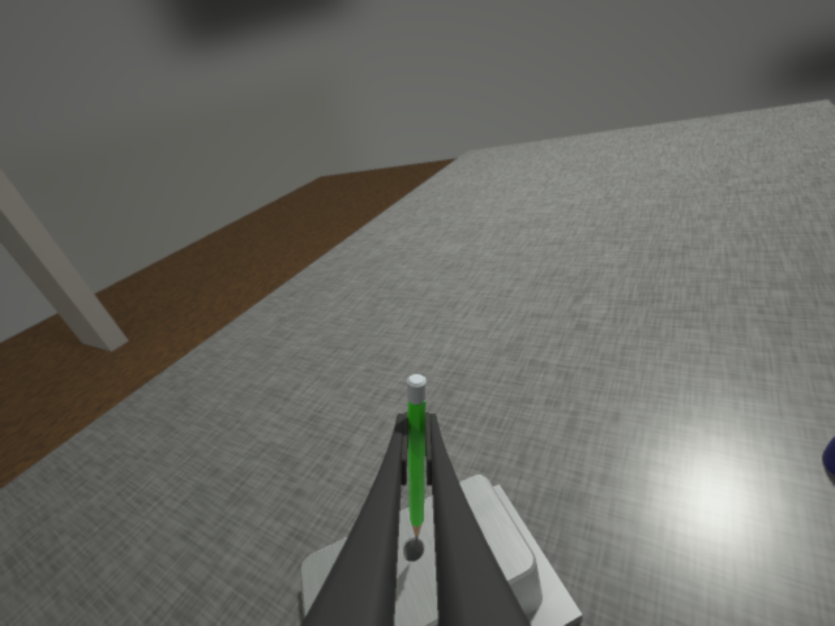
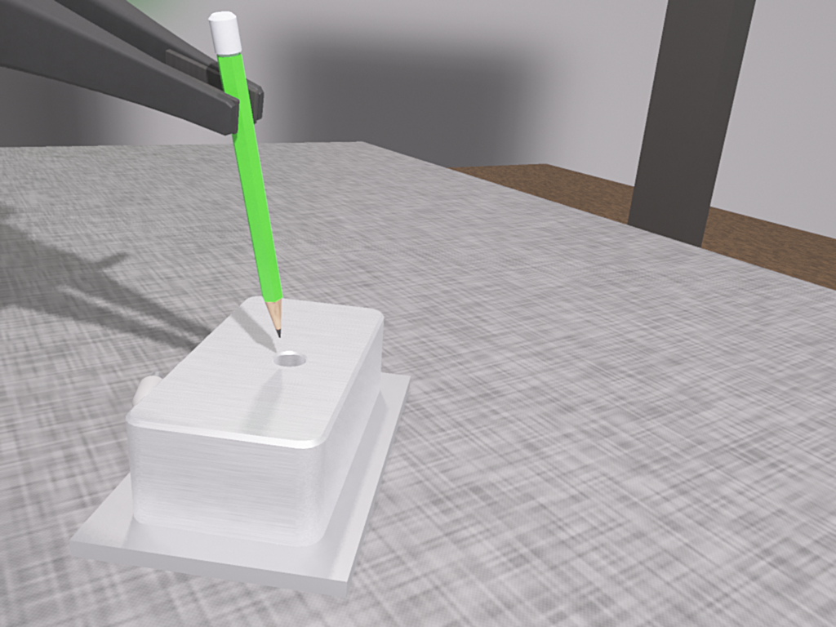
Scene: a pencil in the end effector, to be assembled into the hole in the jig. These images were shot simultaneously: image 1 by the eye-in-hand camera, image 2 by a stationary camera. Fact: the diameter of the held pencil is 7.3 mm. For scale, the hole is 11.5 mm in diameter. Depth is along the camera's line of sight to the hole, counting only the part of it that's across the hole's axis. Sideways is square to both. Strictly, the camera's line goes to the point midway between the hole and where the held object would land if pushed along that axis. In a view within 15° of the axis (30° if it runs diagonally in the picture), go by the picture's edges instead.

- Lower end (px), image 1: (416, 539)
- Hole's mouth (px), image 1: (412, 549)
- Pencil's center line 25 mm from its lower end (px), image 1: (416, 510)
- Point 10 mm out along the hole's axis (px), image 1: (407, 538)
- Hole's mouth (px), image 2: (289, 359)
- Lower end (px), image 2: (279, 337)
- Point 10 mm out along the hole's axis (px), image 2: (289, 333)
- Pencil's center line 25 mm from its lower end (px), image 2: (268, 276)
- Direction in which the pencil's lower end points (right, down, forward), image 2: [0.04, 0.83, 0.55]
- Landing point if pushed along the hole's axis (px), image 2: (279, 362)
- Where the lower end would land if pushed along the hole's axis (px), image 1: (421, 550)
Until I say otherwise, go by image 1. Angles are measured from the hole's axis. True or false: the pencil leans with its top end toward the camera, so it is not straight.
True
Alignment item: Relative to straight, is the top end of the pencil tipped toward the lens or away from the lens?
The top end is tipped 6° toward the lens.
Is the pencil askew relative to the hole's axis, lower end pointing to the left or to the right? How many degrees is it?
Left, 13°
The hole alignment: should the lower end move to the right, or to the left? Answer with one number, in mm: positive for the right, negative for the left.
-4
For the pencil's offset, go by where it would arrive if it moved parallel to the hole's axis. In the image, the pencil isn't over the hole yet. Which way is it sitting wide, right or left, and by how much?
Right, 4 mm
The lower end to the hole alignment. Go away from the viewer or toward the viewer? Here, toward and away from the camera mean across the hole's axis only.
Away
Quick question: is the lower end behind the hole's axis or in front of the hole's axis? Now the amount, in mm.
In front, 3 mm
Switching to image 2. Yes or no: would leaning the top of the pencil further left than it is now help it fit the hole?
no
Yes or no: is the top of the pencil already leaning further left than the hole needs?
yes
